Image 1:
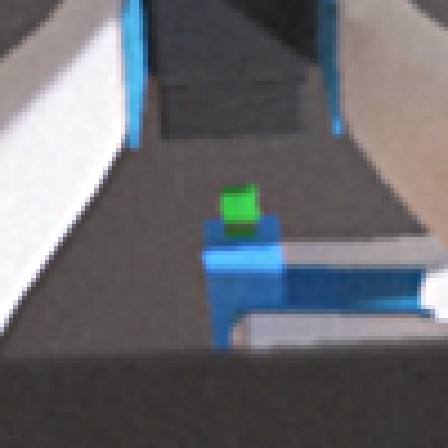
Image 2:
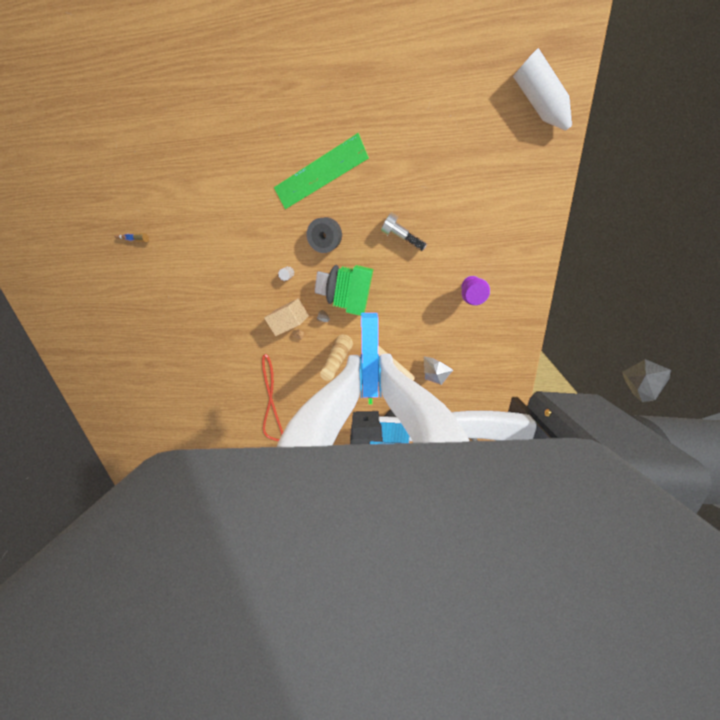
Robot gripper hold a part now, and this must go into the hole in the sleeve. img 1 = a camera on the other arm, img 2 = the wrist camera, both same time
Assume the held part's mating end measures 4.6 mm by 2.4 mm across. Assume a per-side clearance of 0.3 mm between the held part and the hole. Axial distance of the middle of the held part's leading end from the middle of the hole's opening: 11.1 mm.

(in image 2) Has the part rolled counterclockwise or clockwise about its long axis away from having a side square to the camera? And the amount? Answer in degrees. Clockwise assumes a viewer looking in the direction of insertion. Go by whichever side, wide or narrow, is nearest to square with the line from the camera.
Hard to tell from this view: somewhere between 35 deg clockwise and 25 deg counterclockwise. I'd look again from closer, or from another side.
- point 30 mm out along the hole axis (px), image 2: (363, 374)
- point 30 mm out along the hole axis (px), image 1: (242, 291)
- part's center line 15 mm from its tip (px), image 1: (246, 283)
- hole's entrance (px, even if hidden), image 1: (233, 106)
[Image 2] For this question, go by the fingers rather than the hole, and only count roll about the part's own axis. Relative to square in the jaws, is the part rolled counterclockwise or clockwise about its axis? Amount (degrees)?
Unclear from this view: probably between 6 deg clockwise and 26 deg counterclockwise. I'd look again from closer, or from another side.
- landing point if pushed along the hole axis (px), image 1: (234, 117)
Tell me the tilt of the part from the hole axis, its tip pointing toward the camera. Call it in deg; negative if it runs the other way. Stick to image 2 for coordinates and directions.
-2
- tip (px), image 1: (237, 189)
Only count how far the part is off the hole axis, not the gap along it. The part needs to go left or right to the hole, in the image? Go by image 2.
Left
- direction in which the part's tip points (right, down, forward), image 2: [0.01, 0.92, 0.40]
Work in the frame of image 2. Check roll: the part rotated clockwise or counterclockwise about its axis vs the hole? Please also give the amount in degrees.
Unclear from this view: somewhere between 21 deg clockwise and 11 deg counterclockwise. I'd look again from closer, or from another side.
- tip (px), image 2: (370, 402)
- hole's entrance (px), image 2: (365, 418)
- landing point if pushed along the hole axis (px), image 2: (370, 418)
